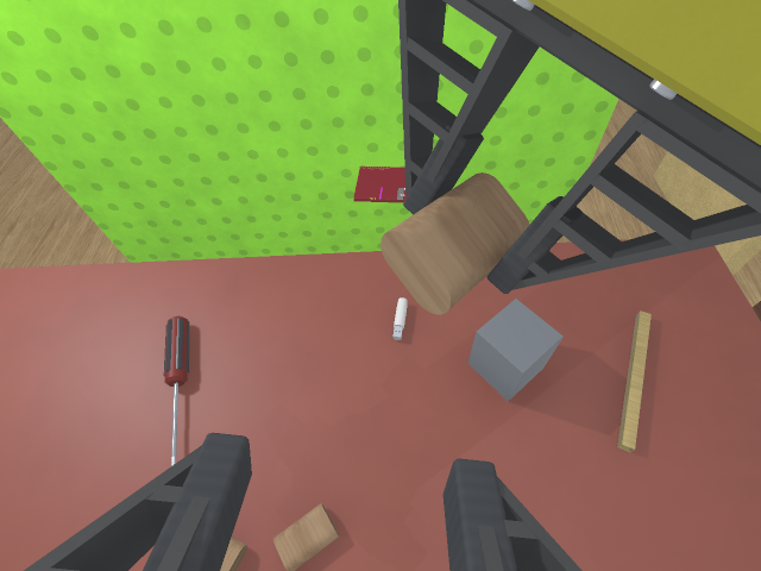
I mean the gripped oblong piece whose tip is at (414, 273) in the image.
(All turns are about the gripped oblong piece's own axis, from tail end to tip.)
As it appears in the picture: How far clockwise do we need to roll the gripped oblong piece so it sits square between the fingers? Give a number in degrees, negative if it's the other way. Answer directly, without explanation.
-16
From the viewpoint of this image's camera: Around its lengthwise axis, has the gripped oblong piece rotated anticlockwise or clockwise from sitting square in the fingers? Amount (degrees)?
clockwise, 16°
